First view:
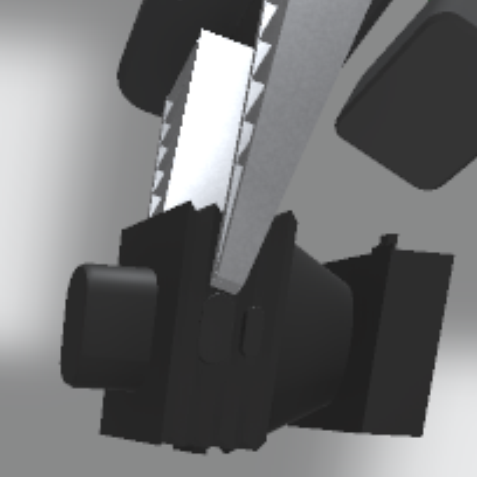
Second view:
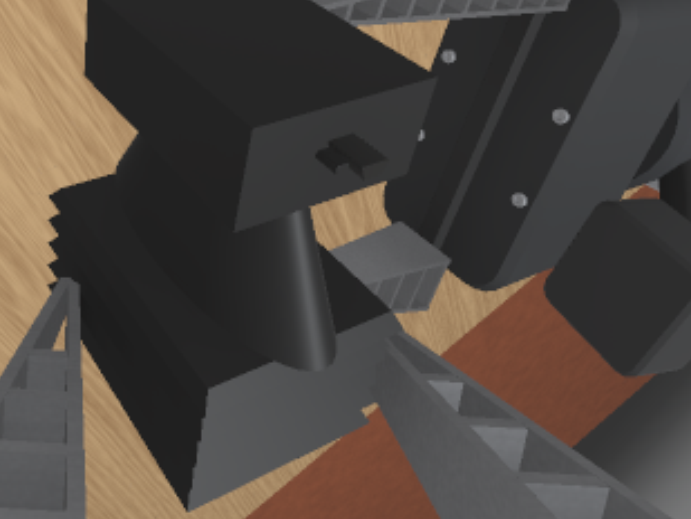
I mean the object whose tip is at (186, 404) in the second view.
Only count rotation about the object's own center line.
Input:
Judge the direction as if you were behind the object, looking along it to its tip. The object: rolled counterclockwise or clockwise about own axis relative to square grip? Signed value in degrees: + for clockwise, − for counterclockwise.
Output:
-27
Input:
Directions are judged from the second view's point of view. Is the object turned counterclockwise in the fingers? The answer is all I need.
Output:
yes
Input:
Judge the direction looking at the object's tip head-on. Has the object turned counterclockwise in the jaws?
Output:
no
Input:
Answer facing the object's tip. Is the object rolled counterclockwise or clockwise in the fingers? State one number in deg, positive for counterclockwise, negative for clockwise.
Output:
-27
